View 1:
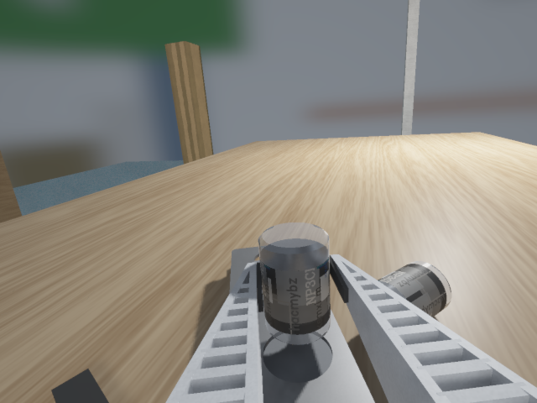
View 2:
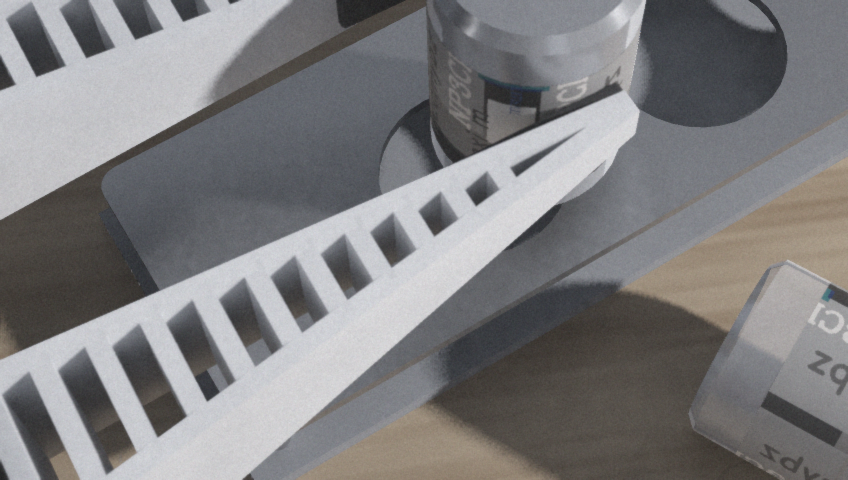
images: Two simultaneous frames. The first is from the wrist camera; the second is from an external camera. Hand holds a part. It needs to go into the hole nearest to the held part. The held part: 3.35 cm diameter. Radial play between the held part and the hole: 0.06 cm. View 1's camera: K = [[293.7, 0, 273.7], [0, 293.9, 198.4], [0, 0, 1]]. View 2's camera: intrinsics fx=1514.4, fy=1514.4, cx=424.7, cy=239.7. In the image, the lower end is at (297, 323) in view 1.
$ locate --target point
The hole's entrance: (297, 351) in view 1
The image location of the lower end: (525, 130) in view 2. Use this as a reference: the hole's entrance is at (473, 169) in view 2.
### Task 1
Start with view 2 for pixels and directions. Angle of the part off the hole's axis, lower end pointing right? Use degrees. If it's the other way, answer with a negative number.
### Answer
0.0

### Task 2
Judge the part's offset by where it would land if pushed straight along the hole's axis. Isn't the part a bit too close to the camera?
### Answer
No
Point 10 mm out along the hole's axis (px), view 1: (296, 335)
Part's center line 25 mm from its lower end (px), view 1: (295, 281)
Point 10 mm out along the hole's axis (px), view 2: (474, 141)
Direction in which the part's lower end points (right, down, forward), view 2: [0.02, 0.45, 0.89]
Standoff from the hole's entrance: 9.4 mm
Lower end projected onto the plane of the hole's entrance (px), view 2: (523, 157)
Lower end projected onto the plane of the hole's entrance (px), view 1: (298, 338)
